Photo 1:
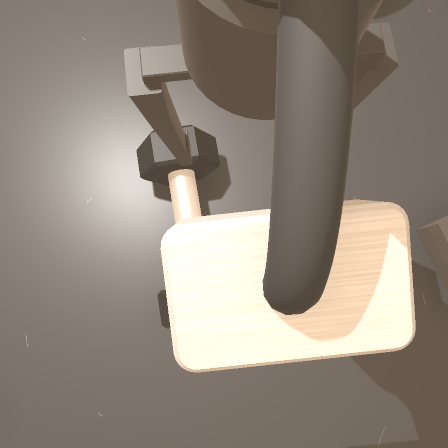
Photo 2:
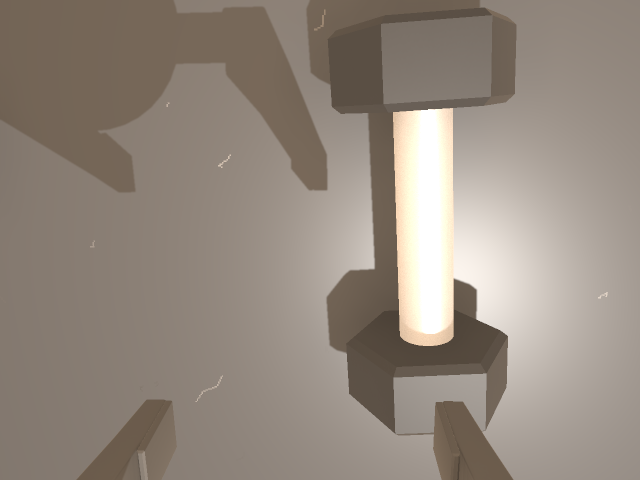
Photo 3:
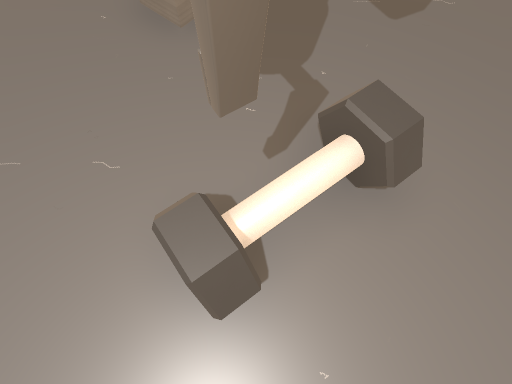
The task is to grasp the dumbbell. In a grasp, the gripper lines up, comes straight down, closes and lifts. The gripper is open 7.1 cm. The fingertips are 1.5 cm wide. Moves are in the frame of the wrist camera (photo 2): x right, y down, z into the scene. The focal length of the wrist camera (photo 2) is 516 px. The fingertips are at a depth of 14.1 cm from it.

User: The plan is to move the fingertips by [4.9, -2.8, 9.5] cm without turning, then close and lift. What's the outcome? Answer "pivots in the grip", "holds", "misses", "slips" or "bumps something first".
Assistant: pivots in the grip

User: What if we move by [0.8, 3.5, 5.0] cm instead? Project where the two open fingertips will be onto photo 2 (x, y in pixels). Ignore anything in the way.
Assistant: [234, 471] and [426, 473]
